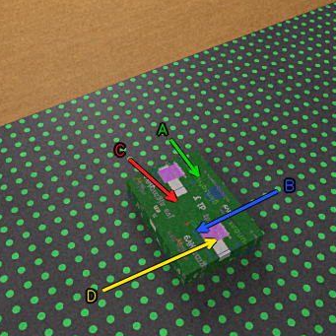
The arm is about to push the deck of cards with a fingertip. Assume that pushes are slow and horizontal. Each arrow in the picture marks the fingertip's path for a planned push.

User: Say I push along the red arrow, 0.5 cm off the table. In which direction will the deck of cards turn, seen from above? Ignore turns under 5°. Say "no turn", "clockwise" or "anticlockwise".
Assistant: no turn
